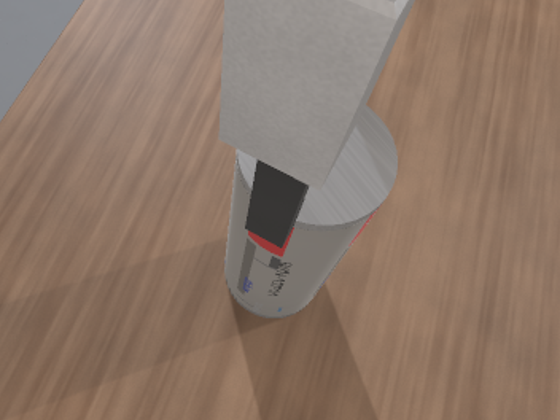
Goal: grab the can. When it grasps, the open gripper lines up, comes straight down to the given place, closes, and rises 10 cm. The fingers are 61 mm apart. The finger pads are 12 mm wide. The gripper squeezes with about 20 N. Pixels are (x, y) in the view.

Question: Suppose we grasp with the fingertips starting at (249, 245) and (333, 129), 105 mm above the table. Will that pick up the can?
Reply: Yes.
